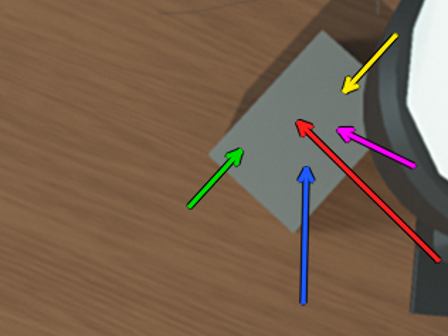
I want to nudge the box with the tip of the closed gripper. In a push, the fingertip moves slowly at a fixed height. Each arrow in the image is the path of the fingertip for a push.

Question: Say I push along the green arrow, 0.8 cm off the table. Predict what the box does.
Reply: It slides, and turns clockwise by about 20° (seen from above).
